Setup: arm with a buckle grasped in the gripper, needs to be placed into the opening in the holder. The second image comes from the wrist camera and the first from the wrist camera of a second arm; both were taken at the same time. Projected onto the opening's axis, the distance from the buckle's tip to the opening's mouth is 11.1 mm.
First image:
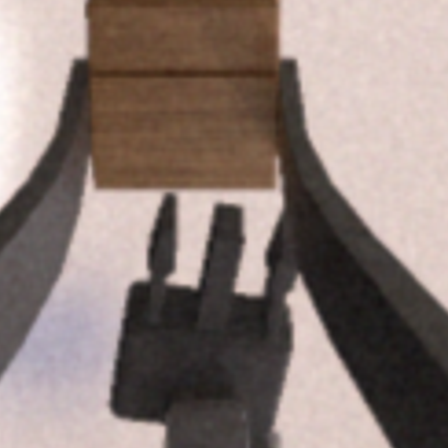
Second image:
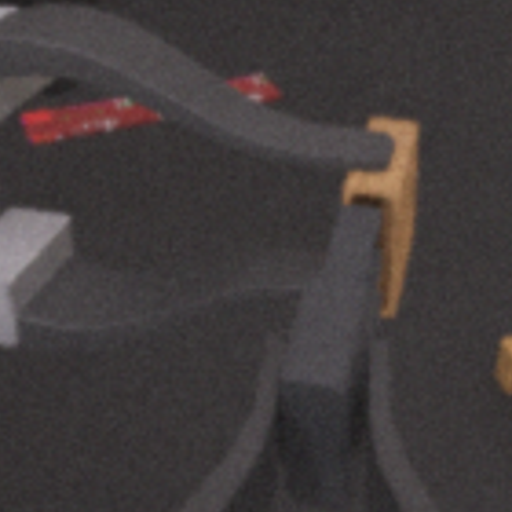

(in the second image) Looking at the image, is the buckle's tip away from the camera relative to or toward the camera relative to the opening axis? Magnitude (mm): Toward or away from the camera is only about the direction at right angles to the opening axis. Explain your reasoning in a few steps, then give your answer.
The second image: tip at [362, 254], opening at [369, 253]
The first image: tip at [230, 219], opening at [185, 163]
Let g be the gap along the axis, d the offset away from the second image's camera, and s the offset to the right in the second image
s ≈ -1.3 mm
In the second image it looks 0.6 mm out along the axis: 0.57 g + 0.82 d + 0.01 s = 0.6
In the first image it looks 7.1 mm across the axis (right is positive): -0.98 d - 0.19 s = 7.1
Solving: g = 11.1 mm, d = -7.0 mm
Final answer: Toward, 7.0 mm
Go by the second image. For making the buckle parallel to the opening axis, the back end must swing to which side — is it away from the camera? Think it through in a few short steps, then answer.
If it were straight, the buckle would be seen about 35° from end-on
It's seen about 44° from end-on
Its back end leans 44 - 35 = 9° away from the camera, so its tip points toward the camera
Final answer: No
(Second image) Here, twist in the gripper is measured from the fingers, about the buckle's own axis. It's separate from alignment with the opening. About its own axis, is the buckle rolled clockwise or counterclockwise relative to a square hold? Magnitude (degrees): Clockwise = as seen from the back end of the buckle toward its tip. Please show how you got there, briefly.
Across its tip, its midline runs from [342, 251] to [382, 256]
Square in the fingers, that would run from [342, 250] to [382, 257]
So it's rolled about 2° counterclockwise
Final answer: Counterclockwise, 2°
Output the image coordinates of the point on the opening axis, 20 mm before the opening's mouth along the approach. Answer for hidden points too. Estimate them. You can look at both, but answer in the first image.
[186, 264]
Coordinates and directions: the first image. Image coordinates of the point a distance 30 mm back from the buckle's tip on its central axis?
[200, 360]
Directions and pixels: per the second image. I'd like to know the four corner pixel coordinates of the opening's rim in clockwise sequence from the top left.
[349, 192], [393, 197], [389, 311], [347, 305]
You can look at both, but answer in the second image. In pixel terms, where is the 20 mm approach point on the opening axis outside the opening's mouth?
[350, 317]
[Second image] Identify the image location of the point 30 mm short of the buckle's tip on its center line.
[327, 392]
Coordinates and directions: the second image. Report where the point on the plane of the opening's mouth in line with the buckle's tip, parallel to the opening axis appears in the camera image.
[372, 221]
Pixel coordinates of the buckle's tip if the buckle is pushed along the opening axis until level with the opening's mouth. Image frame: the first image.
[230, 162]
